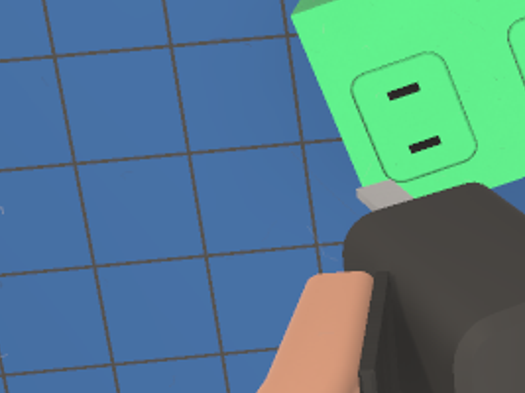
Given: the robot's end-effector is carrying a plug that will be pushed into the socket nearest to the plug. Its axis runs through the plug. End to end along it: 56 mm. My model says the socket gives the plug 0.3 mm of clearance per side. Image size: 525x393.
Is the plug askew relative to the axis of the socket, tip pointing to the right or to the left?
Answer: Left
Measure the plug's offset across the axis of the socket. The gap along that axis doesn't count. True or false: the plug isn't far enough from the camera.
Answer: True
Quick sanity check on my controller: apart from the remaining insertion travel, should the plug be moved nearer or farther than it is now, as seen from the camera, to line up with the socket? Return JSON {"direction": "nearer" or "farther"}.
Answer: {"direction": "farther"}
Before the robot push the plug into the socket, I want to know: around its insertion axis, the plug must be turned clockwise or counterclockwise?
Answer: Counterclockwise
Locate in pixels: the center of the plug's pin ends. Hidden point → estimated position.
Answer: (376, 221)
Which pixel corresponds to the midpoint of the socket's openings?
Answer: (414, 118)
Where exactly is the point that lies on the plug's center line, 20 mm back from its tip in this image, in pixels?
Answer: (429, 270)
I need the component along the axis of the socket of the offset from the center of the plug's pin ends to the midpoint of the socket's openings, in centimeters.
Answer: 5.26
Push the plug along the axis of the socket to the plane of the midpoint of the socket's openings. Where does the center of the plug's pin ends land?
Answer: (401, 110)
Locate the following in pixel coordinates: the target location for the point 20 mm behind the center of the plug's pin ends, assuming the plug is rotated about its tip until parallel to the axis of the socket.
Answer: (362, 279)
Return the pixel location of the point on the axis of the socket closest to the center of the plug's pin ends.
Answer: (391, 231)
